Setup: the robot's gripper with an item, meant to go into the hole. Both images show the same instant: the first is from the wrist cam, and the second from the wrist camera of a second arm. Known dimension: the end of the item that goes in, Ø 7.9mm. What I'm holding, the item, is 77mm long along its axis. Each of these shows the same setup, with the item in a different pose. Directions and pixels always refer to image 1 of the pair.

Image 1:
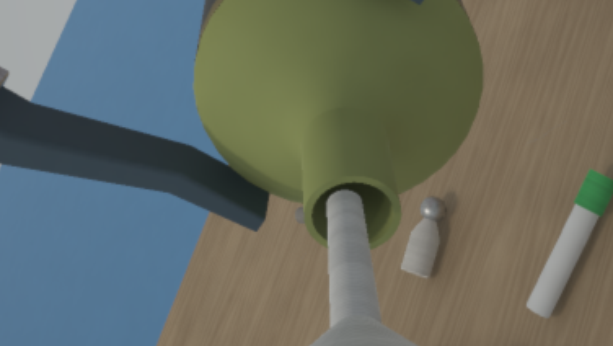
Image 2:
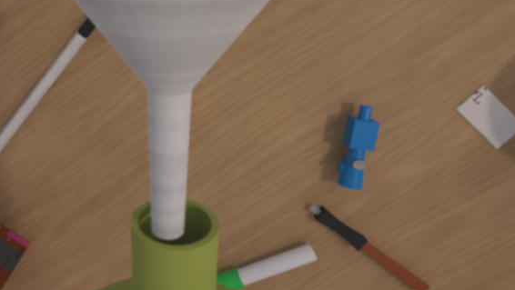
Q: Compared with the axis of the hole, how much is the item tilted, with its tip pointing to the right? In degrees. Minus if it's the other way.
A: 0
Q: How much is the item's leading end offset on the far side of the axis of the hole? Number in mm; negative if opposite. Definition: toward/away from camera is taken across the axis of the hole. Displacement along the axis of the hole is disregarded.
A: -2.8
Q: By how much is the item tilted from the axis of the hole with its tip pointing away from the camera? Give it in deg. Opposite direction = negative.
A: 0
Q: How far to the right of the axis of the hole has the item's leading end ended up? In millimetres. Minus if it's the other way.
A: -1.2

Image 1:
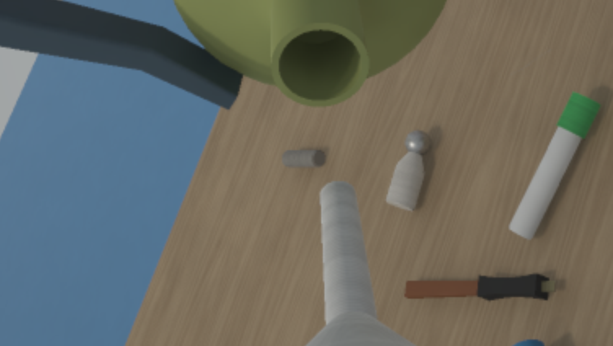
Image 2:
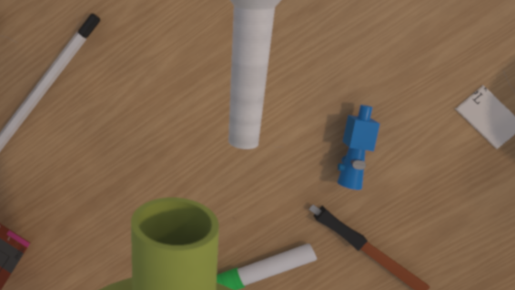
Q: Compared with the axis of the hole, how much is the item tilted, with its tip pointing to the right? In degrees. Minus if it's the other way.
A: 0
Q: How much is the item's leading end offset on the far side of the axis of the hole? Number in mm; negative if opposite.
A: +20.0
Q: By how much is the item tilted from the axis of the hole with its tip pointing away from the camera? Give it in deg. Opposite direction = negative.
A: -2
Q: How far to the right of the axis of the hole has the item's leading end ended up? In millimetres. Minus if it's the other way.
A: +1.0

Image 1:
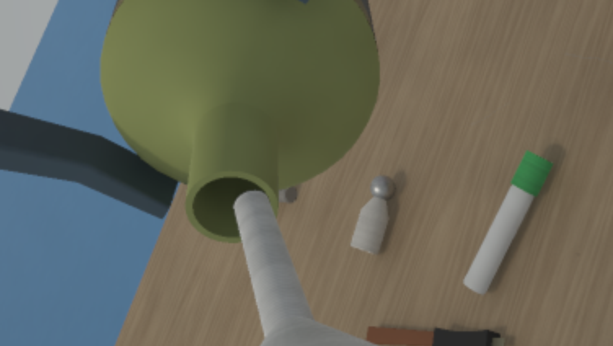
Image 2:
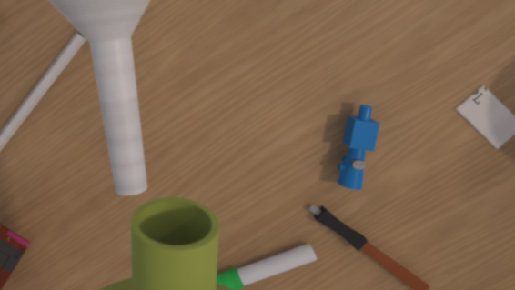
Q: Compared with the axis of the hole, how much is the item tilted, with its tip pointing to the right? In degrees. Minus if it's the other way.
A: -13
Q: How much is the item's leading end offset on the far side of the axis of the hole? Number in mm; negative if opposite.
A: -7.7
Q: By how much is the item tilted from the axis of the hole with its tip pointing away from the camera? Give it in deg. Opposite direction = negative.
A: +1
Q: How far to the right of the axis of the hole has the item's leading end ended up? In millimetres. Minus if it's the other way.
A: +3.6

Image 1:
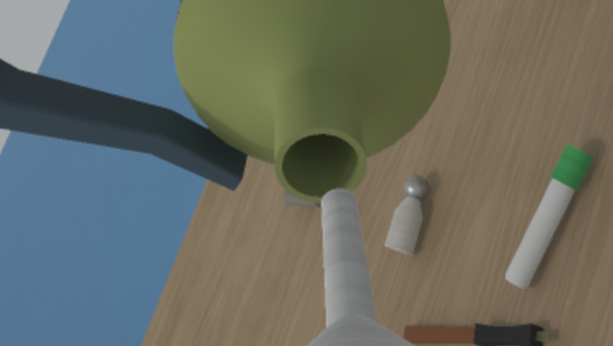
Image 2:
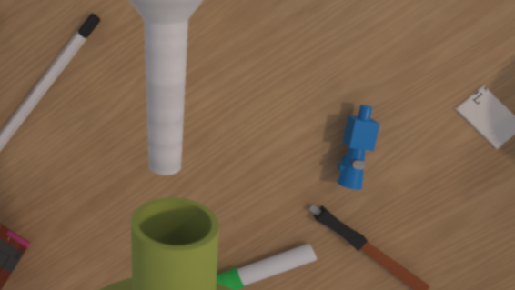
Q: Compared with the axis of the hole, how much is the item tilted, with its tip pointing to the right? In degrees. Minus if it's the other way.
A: 0
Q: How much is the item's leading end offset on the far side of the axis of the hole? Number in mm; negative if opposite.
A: -0.3
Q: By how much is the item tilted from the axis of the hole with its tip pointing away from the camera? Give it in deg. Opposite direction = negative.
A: 0
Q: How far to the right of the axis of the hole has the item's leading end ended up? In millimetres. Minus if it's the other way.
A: +2.7
